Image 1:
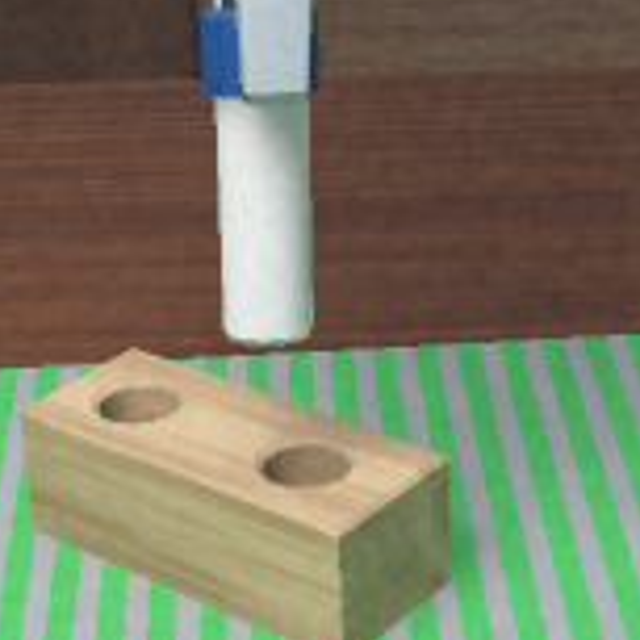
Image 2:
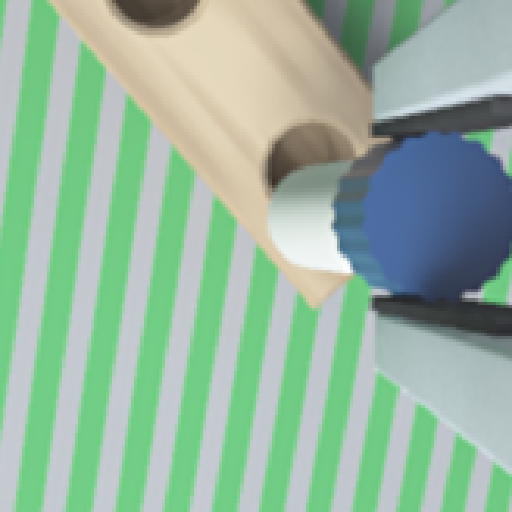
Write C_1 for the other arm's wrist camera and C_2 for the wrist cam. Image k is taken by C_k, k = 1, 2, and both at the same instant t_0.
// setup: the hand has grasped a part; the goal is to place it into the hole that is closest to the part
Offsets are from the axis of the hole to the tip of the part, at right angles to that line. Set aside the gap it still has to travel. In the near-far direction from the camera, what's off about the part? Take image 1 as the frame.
It's too near the camera.

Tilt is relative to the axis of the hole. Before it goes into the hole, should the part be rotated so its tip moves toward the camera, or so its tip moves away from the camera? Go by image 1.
It should be rotated so its tip moves away from the camera.

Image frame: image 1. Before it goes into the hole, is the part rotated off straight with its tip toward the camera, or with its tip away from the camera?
It's rotated with its tip toward the camera.

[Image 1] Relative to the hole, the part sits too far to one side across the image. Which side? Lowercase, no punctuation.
left

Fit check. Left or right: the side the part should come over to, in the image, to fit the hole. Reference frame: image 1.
Right
